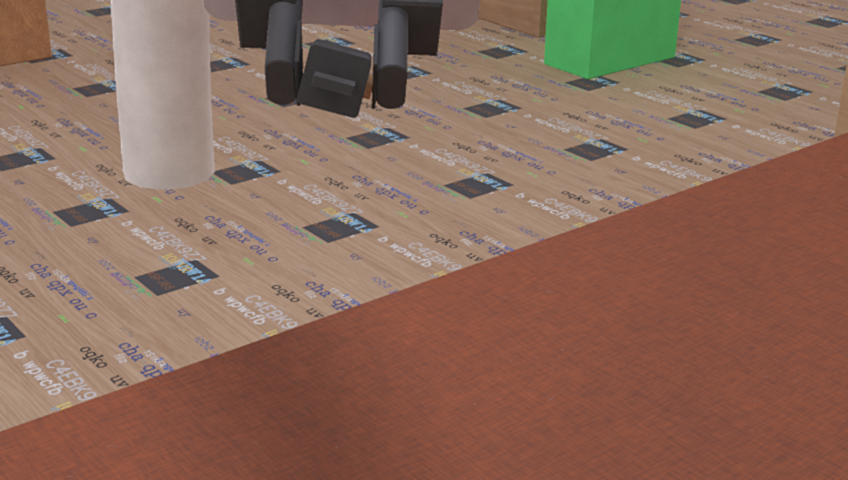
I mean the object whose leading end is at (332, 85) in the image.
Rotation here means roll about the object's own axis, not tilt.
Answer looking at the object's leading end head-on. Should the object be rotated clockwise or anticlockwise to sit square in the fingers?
anticlockwise

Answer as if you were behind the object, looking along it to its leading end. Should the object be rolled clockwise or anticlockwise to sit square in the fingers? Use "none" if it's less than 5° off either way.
clockwise

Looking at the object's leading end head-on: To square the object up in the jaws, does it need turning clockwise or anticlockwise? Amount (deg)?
anticlockwise, 13°
